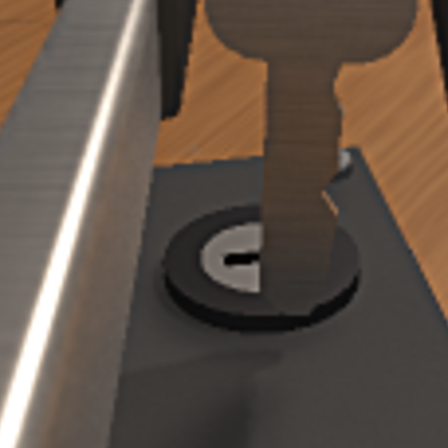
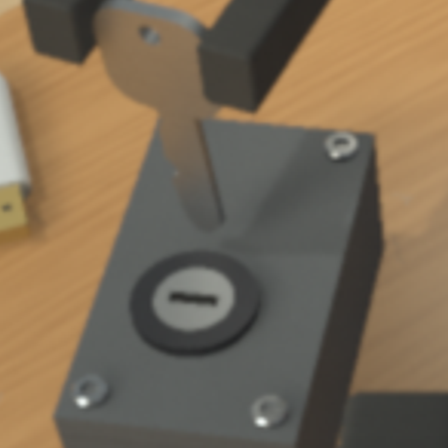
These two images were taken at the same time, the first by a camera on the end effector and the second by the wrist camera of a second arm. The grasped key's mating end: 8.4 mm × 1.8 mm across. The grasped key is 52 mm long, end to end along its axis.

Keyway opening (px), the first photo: (262, 256)
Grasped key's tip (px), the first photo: (296, 311)
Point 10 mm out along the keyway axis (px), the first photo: (262, 184)
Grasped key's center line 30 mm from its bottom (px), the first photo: (307, 64)
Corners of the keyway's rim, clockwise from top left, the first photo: (222, 255), (297, 246), (302, 258), (225, 267)
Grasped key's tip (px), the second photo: (205, 228)
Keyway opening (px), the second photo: (193, 298)
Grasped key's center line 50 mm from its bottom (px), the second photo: (151, 20)
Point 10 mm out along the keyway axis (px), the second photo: (185, 261)
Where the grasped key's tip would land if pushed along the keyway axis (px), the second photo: (207, 237)
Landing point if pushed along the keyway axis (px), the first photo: (296, 330)
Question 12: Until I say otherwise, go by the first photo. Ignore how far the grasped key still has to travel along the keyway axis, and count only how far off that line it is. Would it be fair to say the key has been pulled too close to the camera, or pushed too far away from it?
pulled
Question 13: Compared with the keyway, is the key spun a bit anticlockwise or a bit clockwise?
clockwise
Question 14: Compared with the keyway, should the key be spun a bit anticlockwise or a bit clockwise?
anticlockwise
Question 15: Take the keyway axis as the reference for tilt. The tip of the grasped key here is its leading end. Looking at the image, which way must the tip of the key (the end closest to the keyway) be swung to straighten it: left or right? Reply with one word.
right
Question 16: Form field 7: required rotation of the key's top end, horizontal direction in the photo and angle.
Left, 1.8°
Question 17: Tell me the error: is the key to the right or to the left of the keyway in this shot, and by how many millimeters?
To the right, 4 millimeters
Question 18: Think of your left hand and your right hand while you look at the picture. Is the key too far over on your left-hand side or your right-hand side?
It's too far over on the right-hand side.
